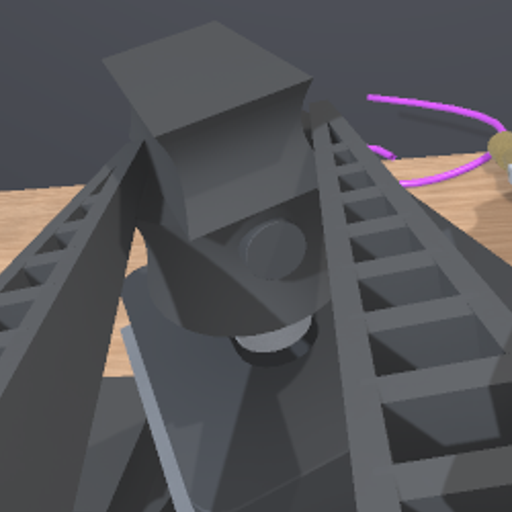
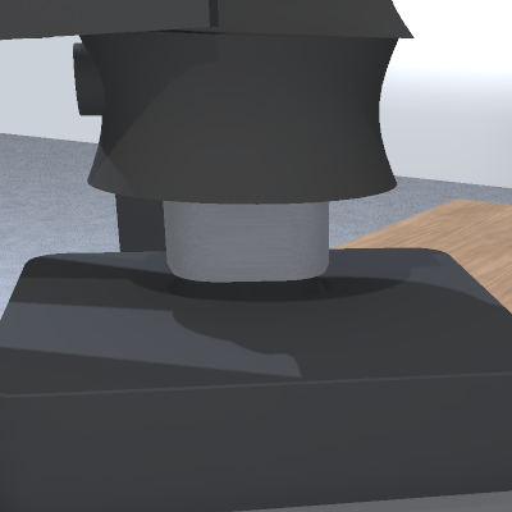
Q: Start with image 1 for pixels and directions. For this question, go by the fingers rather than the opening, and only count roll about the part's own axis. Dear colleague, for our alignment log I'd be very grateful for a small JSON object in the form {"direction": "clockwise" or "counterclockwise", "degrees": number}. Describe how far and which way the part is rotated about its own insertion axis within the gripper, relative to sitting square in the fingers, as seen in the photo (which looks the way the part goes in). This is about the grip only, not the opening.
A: {"direction": "counterclockwise", "degrees": 22}
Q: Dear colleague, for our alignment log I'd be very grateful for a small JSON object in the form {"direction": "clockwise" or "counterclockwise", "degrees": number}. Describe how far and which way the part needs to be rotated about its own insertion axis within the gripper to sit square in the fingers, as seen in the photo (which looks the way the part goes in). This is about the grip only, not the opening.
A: {"direction": "clockwise", "degrees": 22}
